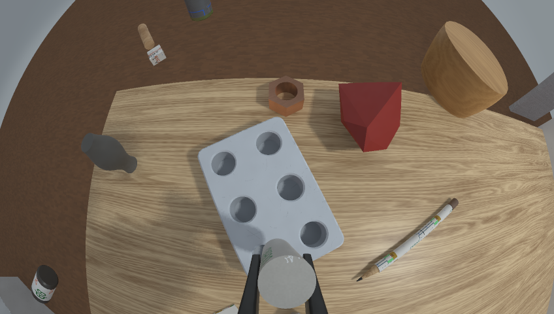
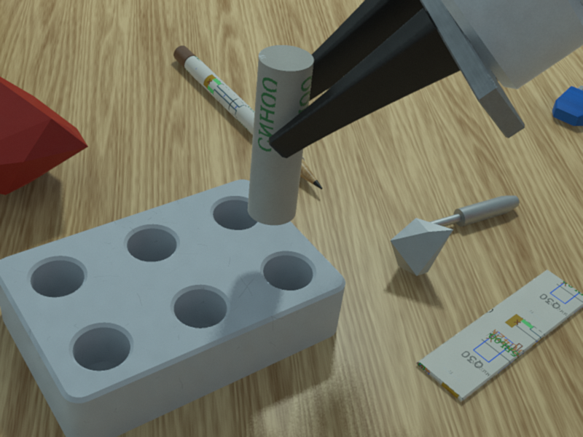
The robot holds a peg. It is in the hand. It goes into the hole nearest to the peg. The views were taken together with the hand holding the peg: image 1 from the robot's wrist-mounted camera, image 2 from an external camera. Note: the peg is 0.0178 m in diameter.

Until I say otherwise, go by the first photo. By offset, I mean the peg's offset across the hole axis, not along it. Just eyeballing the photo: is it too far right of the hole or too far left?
It's too far right.

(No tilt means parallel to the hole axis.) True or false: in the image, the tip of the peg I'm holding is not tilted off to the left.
False

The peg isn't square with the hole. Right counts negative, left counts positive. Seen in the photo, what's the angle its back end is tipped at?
-2.8°

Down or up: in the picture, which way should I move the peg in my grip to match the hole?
down

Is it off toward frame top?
Yes
